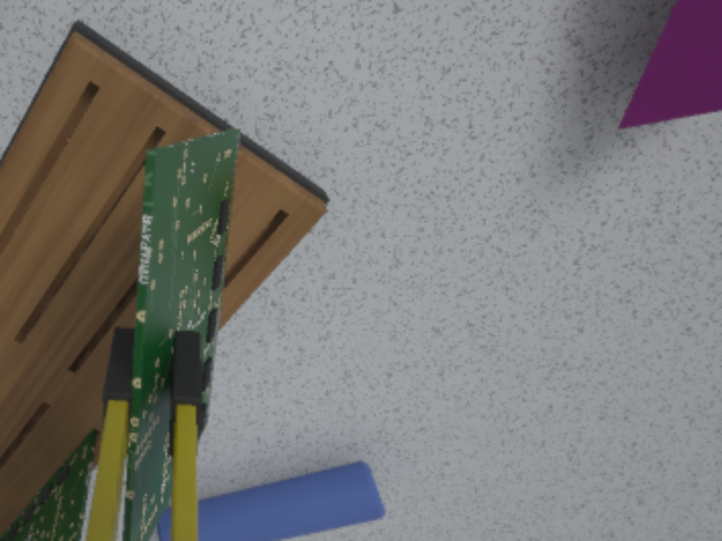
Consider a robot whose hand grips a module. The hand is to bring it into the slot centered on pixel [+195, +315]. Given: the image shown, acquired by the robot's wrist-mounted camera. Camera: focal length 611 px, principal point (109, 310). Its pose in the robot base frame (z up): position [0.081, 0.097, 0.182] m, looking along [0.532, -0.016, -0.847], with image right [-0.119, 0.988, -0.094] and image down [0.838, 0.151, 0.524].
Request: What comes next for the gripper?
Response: Tilt the module's rear end 14.9° right and 14.2° away from the camera, pivoting on its leading end. Twist it 32.3° clockwise, as seen from its rear end. Move the module 8 mm left and 20 mm away from the camera. Then push it straight in.
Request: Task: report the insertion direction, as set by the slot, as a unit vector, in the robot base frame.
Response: [0.00, 0.00, -1.00]
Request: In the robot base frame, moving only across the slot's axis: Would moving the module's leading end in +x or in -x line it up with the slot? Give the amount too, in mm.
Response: +x, 22 mm
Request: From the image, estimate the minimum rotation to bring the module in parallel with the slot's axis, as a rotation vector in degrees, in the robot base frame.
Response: [-18, 9, 0]
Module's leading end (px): (220, 288)
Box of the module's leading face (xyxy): [203, 136, 240, 417]
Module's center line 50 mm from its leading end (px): (166, 357)
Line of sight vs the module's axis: 20.5°
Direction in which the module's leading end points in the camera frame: [0.38, -0.31, 0.87]
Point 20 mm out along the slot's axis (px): (197, 352)
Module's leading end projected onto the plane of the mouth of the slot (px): (216, 257)
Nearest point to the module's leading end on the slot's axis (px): (196, 350)
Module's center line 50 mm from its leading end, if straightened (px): (234, 409)
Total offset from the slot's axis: 22 mm
